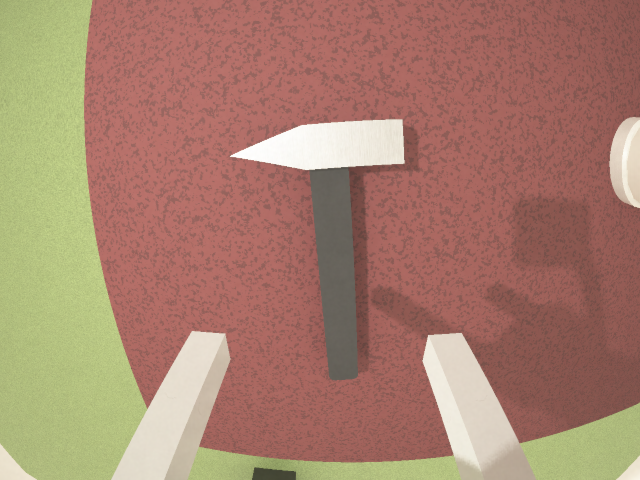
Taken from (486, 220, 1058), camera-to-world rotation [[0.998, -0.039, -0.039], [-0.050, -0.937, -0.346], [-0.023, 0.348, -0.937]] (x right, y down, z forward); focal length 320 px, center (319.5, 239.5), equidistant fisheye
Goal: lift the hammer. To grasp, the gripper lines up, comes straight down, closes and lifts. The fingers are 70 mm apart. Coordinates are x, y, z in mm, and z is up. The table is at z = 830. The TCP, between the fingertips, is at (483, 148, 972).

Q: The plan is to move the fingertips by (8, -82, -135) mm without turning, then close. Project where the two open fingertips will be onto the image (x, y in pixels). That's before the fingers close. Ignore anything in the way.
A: (299, 320) and (382, 320)

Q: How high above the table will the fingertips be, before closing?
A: 7 mm

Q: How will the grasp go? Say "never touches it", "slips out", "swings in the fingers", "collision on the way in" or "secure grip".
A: swings in the fingers
